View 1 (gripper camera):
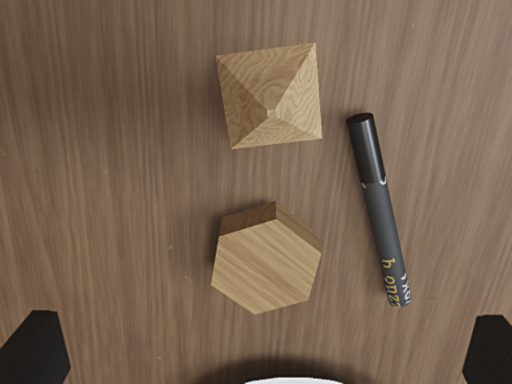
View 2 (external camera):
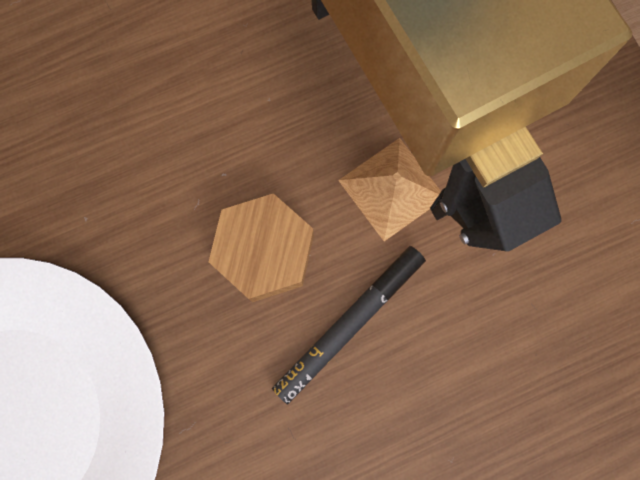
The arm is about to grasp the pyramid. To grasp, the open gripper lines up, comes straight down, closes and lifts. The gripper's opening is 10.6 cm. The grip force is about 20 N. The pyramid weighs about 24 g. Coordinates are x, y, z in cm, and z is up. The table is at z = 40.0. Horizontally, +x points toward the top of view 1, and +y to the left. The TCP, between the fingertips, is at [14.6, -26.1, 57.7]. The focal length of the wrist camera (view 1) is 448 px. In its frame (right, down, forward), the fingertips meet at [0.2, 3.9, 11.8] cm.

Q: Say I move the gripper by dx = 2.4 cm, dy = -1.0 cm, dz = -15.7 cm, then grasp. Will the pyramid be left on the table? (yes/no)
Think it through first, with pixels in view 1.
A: Open fingertips: [188, 102] and [379, 102]
Their height above the table: 2.0 cm
Way in: clear.
The fingers overlap it by 1.3 cm from their tips.
They meet a corner or a slope.
That's too steep for friction to hold.
Answer: yes

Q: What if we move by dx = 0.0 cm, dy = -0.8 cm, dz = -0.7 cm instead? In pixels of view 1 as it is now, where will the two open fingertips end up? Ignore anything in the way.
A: [103, 321] and [486, 325]
